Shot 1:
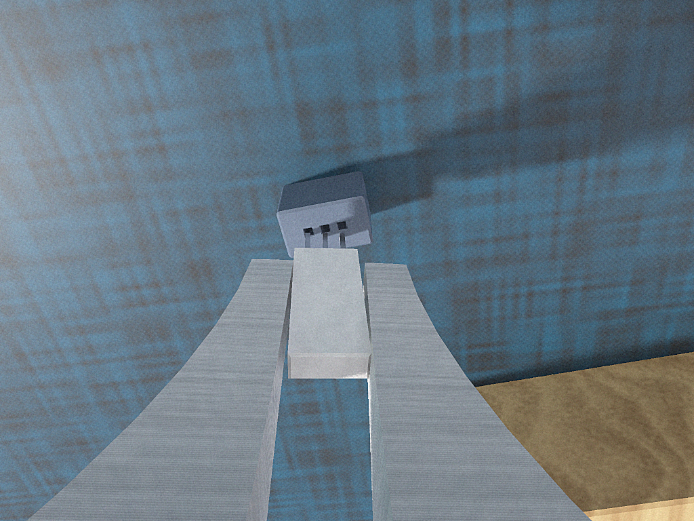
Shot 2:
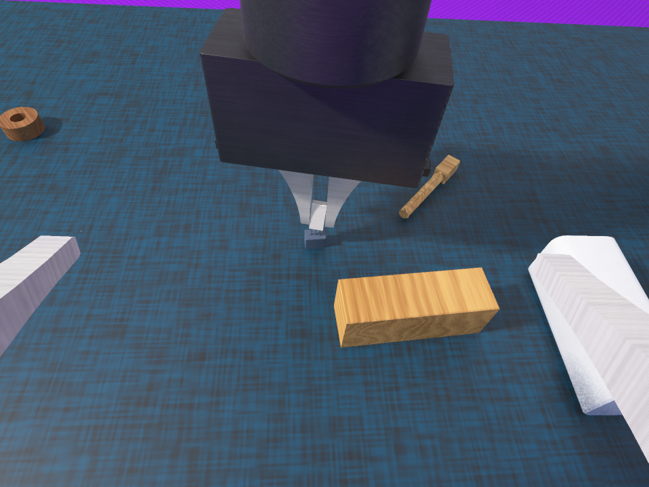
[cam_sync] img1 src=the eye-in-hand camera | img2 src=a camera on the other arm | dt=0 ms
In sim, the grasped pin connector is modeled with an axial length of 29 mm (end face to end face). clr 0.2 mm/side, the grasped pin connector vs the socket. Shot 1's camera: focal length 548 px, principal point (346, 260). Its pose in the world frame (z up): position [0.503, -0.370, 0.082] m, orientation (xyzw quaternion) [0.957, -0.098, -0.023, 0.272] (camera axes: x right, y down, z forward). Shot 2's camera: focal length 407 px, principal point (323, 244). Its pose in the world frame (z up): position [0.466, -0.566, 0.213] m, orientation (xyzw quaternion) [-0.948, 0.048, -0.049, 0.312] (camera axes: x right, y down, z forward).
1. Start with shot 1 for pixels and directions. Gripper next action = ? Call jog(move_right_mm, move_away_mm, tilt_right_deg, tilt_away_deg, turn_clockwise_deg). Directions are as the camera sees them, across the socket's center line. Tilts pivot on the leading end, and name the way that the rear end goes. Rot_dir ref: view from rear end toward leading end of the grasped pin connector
jog(0.0, -0.9, -2, 1, -14)
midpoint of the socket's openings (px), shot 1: (325, 229)
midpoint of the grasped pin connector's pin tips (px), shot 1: (324, 235)
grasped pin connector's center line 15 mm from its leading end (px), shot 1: (326, 290)
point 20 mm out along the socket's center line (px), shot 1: (321, 309)
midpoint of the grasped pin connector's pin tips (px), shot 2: (315, 234)
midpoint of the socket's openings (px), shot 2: (315, 233)
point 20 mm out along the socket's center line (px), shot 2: (317, 213)
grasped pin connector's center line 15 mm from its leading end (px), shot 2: (317, 219)
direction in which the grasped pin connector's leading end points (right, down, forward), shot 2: [-0.11, 0.61, 0.79]
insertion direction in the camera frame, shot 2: [-0.06, 0.60, 0.80]
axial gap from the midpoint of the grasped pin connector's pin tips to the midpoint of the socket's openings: 0.3 mm
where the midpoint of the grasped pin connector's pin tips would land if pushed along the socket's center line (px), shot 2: (315, 234)
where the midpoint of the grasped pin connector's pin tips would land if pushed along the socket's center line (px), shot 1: (324, 234)
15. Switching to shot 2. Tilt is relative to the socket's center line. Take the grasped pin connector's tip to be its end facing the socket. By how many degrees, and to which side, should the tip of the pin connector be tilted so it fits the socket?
2° to the right
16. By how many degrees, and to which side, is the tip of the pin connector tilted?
2° to the left
